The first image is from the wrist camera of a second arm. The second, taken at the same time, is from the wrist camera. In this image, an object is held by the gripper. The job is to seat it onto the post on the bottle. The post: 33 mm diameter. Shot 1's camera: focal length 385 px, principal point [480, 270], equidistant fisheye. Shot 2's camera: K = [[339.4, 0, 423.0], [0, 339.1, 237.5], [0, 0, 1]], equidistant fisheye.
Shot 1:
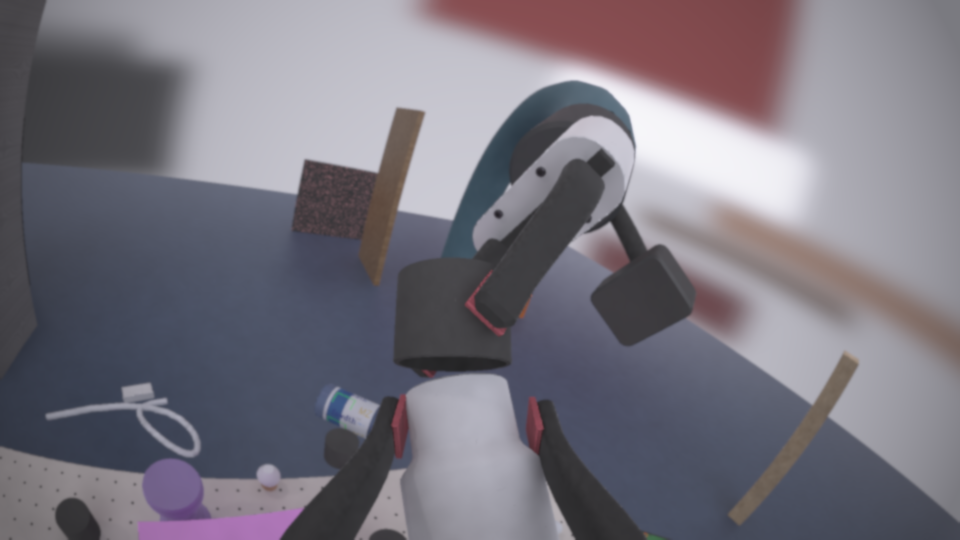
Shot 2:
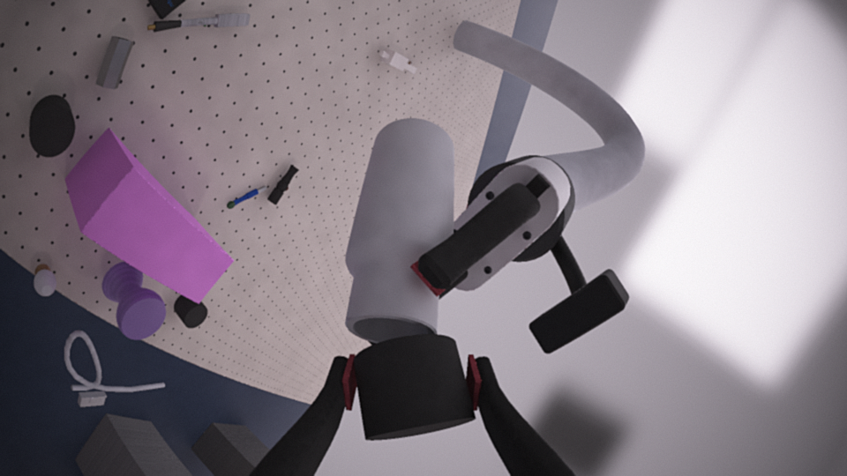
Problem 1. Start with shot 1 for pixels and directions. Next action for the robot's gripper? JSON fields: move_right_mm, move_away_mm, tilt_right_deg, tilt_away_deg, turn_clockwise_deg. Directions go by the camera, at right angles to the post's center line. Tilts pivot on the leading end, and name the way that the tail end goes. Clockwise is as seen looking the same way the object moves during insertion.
{"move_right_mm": -0.2, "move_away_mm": 6.7, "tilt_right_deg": -9, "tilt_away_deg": 12, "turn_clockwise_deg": 0}
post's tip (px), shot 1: [456, 390]
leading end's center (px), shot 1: [452, 364]
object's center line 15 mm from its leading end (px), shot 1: [452, 318]
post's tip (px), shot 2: [390, 332]
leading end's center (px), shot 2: [405, 353]
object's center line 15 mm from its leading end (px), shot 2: [413, 394]
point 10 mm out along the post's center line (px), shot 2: [387, 359]
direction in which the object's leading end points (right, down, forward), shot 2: [-0.20, -0.78, 0.59]
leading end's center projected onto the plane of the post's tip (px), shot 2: [406, 337]
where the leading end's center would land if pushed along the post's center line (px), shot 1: [455, 384]

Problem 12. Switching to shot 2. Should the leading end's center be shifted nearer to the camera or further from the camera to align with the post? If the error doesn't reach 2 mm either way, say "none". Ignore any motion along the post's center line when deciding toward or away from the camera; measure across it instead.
nearer

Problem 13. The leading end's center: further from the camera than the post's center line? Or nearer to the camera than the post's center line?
further

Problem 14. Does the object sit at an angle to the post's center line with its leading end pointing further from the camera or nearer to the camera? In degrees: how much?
further, 3°

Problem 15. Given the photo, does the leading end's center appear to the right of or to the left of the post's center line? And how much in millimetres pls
right, 6 mm

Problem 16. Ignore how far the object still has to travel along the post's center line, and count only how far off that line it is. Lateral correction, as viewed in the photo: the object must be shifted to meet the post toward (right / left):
Left
